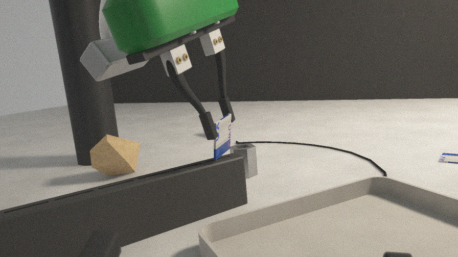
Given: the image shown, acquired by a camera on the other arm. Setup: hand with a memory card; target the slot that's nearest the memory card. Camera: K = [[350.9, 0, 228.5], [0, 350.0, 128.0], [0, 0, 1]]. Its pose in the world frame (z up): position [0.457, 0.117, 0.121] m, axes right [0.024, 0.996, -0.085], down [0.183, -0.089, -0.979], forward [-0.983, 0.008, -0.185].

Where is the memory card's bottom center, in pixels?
x=222, y=154
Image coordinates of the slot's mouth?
x=217, y=159
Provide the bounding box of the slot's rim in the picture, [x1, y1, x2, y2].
[203, 155, 230, 162]
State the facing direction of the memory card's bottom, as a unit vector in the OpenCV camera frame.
[-0.03, 0.91, 0.41]
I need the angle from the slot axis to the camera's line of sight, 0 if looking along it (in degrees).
74.6 deg
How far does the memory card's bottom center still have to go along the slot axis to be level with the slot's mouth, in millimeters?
4.5 mm
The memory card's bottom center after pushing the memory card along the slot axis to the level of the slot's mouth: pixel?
x=222, y=159
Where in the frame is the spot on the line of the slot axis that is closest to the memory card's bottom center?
x=217, y=153
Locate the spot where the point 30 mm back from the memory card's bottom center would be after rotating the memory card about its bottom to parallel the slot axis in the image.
x=218, y=118
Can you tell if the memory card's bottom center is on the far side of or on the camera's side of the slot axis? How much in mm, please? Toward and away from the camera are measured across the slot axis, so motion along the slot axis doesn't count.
Hard to tell from this view: somewhere between 11.0 mm to the camera's side and 2.0 mm to the far side. I'd look again from closer, or from another side.
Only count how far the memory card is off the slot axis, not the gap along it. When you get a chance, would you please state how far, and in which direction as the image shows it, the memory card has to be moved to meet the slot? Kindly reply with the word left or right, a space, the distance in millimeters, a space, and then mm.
left 4.1 mm
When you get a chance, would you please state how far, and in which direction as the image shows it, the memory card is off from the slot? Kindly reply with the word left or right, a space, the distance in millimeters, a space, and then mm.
right 4.1 mm
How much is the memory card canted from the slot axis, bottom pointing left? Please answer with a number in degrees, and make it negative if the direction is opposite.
5.7
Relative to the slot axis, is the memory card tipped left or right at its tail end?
right
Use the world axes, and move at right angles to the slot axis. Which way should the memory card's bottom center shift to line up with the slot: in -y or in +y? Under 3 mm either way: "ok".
-y
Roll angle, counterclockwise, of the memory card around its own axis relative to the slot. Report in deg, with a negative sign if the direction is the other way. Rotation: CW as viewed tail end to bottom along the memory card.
28.2
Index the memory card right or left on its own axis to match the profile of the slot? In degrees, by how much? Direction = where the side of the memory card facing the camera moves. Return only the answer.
left, 28.2 deg
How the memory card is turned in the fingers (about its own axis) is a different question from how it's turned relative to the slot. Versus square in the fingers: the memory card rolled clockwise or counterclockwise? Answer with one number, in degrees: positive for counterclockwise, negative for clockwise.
-2.8
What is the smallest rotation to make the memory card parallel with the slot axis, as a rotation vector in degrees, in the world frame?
[6, -13, 0]
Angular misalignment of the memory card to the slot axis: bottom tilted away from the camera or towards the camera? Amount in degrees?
away, 13.7 deg
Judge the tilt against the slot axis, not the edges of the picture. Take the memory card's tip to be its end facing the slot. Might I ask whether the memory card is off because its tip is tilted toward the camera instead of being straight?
No
